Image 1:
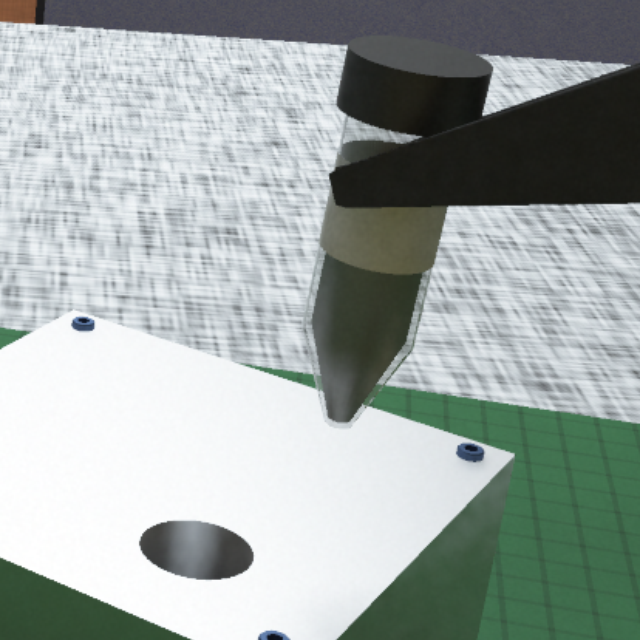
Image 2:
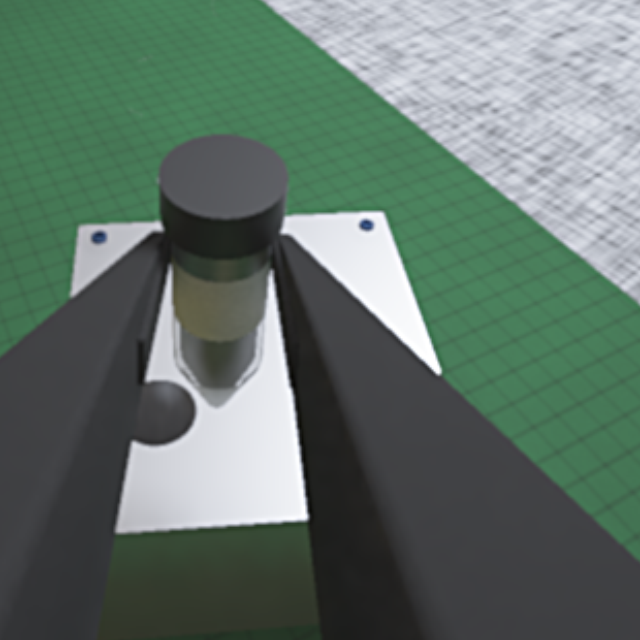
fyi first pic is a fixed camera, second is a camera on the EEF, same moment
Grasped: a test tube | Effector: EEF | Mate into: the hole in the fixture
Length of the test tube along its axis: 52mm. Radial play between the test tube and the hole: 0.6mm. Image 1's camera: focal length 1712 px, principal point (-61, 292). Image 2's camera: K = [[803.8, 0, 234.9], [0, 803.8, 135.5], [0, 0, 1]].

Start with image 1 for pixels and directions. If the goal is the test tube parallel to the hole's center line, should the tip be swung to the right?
yes

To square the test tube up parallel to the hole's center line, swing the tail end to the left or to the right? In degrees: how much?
left, 3 degrees

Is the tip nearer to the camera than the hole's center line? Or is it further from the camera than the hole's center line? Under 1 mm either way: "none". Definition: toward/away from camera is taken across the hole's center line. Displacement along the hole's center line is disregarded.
further

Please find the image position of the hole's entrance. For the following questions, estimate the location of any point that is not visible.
(196, 549)

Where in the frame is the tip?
(337, 422)

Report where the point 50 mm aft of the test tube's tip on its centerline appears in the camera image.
(416, 72)

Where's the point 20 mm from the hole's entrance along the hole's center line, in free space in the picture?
(212, 422)

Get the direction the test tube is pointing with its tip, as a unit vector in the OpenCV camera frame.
[-0.10, 0.91, 0.40]

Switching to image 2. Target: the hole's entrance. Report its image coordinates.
(157, 411)

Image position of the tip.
(216, 399)

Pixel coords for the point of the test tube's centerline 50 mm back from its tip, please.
(223, 185)

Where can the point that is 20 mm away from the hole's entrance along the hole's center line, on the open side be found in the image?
(152, 345)

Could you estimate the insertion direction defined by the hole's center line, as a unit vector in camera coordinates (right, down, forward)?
[-0.01, 0.82, 0.57]

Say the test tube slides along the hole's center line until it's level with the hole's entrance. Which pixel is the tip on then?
(216, 467)

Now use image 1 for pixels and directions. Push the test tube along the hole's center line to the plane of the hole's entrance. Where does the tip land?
(317, 550)
